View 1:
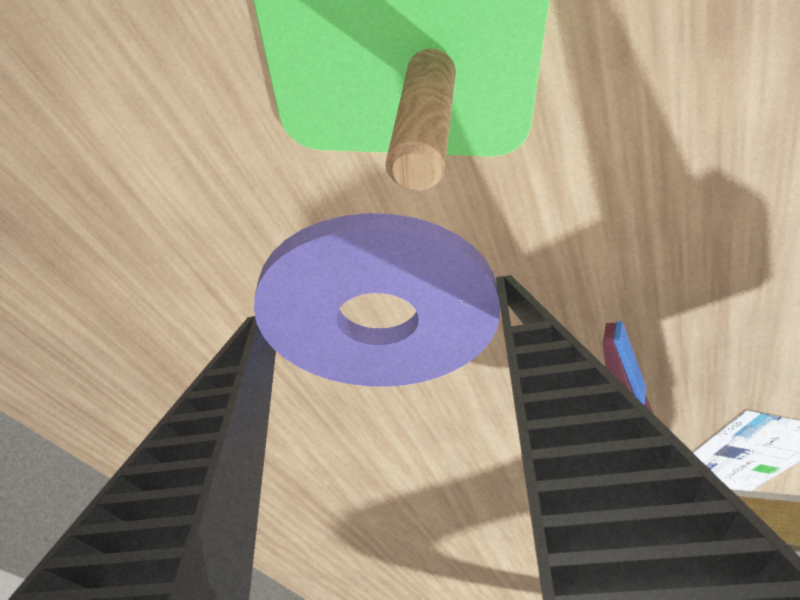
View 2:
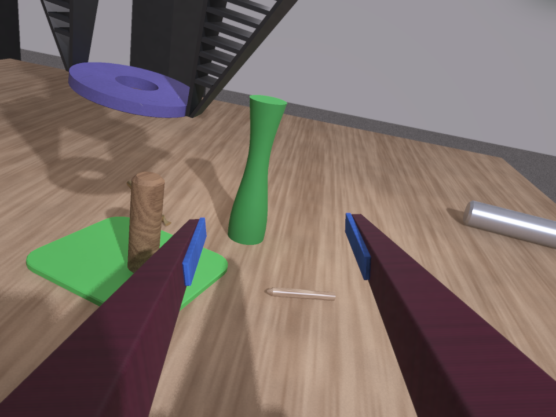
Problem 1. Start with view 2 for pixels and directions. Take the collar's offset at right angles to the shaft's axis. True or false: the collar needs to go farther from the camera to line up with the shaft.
True

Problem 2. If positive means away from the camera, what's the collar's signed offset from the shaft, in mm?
-2.7 mm

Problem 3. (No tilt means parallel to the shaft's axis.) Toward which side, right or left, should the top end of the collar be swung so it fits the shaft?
left

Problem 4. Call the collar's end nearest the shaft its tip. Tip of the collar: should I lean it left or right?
Right.

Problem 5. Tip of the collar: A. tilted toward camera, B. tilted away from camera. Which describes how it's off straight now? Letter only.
B

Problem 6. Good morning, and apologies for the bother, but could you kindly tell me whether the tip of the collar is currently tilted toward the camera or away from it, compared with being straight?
Away

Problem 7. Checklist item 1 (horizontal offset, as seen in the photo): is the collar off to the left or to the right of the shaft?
Left
